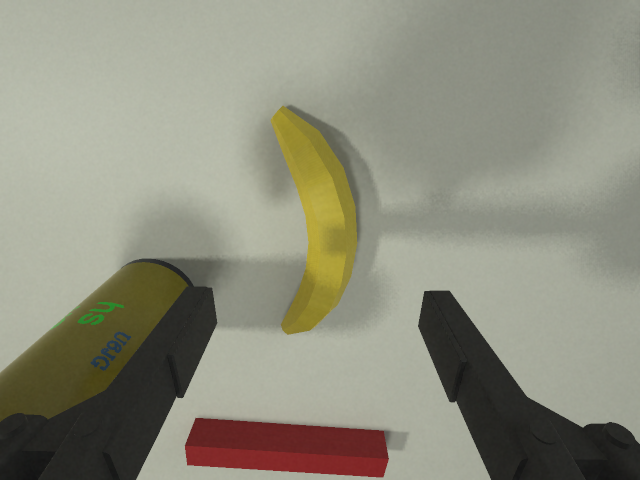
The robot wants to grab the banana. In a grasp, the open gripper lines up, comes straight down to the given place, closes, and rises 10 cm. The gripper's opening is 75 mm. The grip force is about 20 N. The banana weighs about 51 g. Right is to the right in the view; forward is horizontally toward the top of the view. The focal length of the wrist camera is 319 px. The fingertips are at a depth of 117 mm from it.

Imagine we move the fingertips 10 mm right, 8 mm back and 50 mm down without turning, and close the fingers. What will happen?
The fingers miss it, and close on air.
